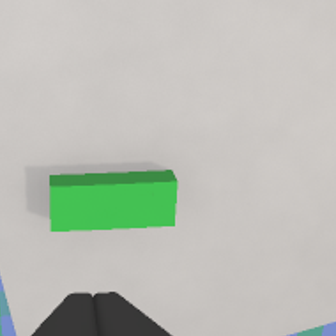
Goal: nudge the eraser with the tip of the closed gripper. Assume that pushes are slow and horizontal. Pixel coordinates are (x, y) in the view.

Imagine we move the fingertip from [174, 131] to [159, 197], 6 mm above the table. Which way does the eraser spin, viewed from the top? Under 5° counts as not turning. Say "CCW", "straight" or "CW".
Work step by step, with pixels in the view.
In the view, it goes mostly down.
The center of mass is at [112, 201].
The push's line passes right of the center of mass.
Pushing down, right of the center of mass, turns it clockwise.
Answer: CW
